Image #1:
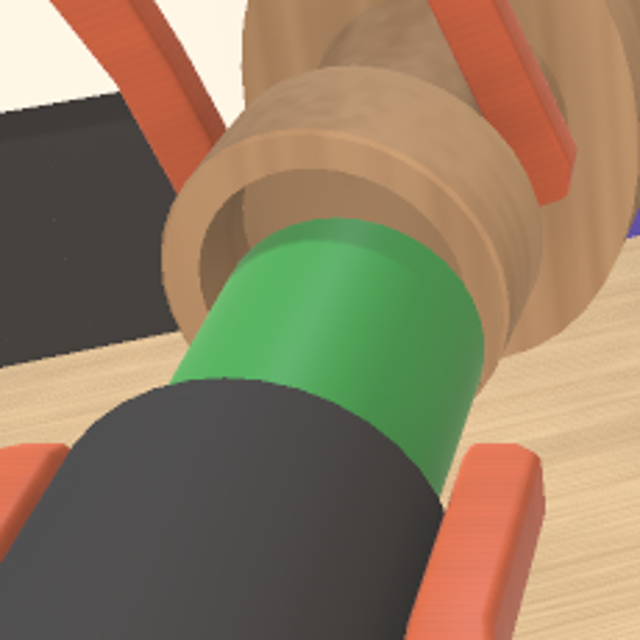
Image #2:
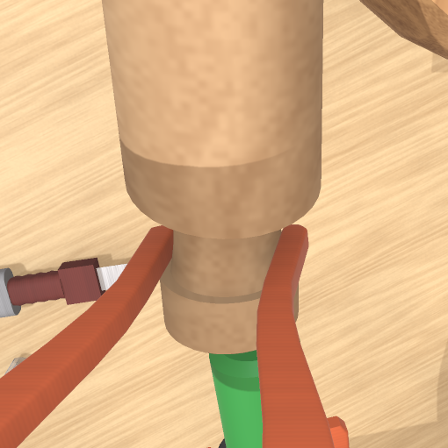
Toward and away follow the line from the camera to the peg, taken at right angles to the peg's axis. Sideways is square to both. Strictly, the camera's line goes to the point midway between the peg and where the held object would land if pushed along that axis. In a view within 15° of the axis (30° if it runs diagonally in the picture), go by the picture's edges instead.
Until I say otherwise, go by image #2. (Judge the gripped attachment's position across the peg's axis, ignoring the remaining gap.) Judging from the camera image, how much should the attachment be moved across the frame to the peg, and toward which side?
3 mm toward the right
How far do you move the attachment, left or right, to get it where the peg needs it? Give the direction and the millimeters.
3 mm right
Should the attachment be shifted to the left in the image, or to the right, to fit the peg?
It should be shifted to the right.
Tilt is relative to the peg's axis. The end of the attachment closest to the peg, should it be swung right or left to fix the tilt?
It should be swung right.
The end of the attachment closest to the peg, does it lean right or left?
It leans left.
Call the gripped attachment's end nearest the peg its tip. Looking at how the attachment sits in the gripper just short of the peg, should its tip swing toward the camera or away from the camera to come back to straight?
Its tip should swing 2° toward the camera.
